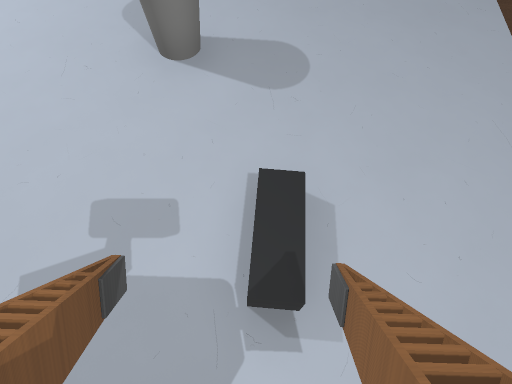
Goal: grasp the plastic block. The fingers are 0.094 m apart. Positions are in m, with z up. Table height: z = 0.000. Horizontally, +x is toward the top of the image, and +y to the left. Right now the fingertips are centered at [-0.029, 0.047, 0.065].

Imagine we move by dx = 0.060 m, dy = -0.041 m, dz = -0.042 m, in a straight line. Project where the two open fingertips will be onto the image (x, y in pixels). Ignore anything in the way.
[227, 202] and [364, 208]

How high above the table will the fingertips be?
0.023 m

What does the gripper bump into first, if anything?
Nothing

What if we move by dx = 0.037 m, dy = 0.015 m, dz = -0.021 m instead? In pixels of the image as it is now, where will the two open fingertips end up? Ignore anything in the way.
[126, 218] and [288, 224]

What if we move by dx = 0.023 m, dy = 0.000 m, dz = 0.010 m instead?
[129, 218] and [328, 226]
